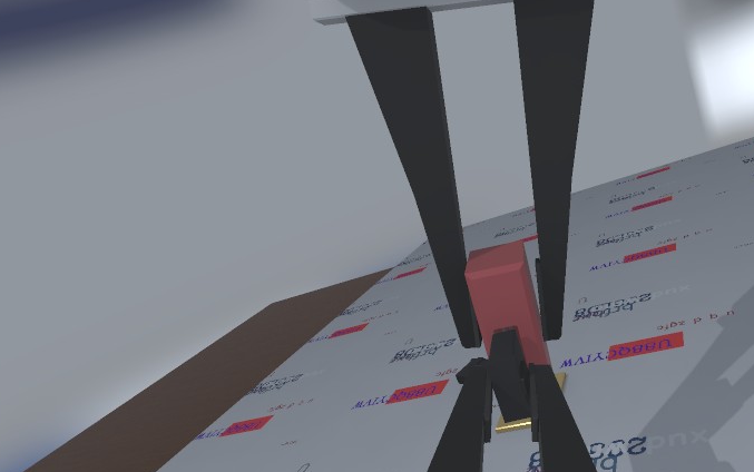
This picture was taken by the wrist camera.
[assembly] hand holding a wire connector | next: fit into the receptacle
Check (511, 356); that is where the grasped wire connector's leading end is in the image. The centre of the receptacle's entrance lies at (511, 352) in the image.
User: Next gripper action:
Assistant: Roll the wire connector 3° clockwise, as seen from its rear end. Then slide it straight in.
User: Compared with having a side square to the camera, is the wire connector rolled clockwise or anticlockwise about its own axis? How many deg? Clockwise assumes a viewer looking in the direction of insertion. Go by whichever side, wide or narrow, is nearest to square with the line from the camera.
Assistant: Anticlockwise, 20°
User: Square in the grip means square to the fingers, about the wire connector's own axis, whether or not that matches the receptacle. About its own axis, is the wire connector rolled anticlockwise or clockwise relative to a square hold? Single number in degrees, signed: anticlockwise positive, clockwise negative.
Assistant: 16
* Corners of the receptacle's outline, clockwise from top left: (492, 329), (517, 324), (529, 374), (506, 379)
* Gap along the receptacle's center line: 0.002 m
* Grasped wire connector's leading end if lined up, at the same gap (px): (511, 356)
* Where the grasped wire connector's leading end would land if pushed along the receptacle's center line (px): (511, 352)
